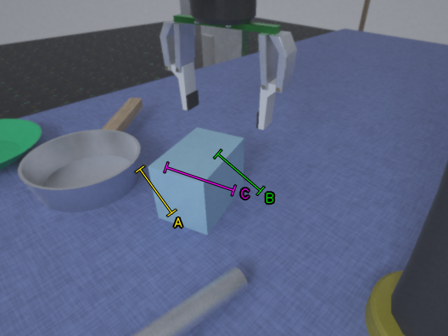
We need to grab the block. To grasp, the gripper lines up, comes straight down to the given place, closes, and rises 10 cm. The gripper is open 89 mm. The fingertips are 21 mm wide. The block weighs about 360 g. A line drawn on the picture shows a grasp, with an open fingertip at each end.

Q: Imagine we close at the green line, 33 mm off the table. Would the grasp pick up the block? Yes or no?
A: No
